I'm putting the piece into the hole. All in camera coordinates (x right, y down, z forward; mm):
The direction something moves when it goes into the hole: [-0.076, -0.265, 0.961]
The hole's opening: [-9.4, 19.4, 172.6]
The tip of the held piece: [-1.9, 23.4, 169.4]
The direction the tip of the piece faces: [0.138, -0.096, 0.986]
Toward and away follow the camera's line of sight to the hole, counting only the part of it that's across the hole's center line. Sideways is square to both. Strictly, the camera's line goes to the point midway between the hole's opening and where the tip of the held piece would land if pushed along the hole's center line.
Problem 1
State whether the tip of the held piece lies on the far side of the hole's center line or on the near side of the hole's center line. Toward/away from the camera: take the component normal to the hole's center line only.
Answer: Far side
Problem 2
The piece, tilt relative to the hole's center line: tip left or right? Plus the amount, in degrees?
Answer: Right, 11°
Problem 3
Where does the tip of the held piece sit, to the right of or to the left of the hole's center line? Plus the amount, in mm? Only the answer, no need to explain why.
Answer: Right, 6.8 mm
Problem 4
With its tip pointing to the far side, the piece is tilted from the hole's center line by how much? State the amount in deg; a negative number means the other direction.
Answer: 11
